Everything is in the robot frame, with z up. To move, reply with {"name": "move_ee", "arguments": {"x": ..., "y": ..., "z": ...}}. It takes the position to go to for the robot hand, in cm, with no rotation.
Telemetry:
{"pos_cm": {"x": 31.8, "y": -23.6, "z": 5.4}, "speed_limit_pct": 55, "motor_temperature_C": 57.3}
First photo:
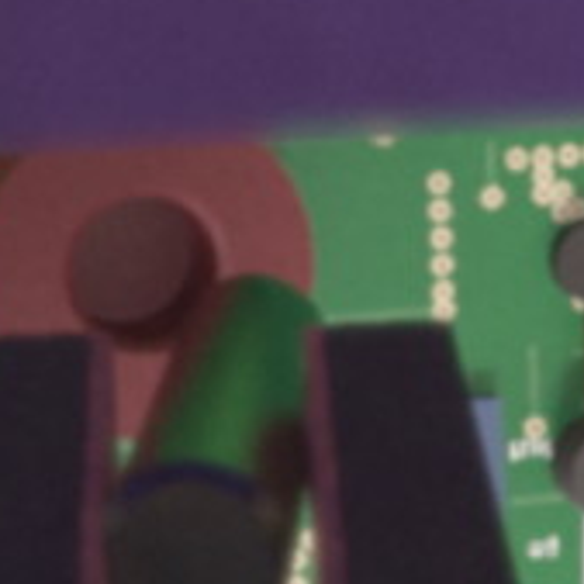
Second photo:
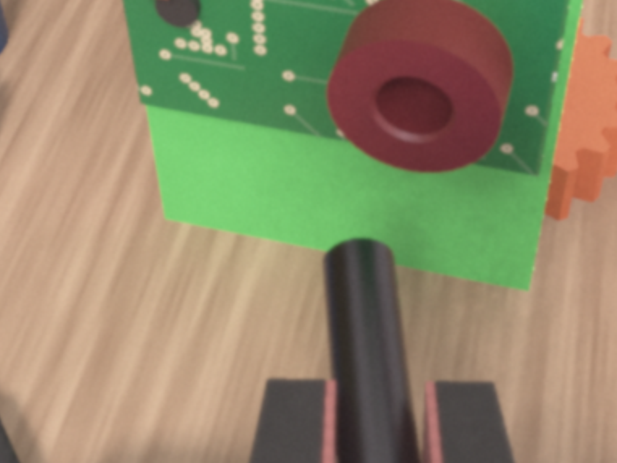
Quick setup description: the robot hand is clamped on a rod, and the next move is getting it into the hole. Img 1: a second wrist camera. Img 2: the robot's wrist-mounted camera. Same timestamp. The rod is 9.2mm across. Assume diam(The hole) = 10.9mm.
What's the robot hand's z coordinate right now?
5.4
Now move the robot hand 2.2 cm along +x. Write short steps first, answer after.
Now at {"x": 31.8, "y": -23.6, "z": 5.4}
Move by {"x": 2.2, "y": 0.0, "z": 0.0}
x: 31.8 + 2.2 = 34.0
y: -23.6 + 0.0 = -23.6
z: 5.4 + 0.0 = 5.4
=> {"name": "move_ee", "arguments": {"x": 34.0, "y": -23.6, "z": 5.4}}
